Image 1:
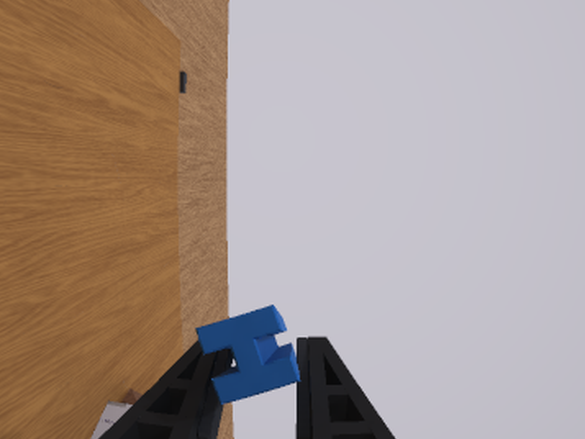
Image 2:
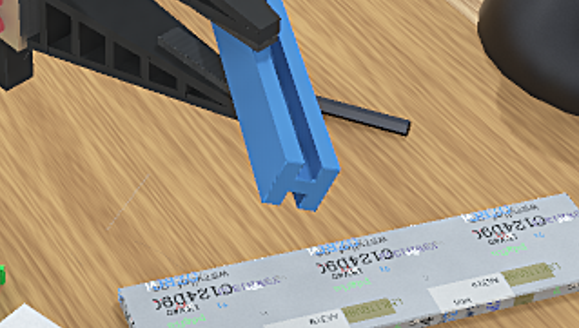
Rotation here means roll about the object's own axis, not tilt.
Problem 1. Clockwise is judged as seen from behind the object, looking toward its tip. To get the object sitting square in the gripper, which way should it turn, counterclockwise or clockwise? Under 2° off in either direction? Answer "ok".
Clockwise
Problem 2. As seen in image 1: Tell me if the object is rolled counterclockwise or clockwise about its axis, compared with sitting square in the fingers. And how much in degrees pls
20° counterclockwise
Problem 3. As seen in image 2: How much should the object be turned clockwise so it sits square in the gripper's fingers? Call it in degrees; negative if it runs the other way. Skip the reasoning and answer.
-20
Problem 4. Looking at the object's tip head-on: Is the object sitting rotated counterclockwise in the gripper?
No
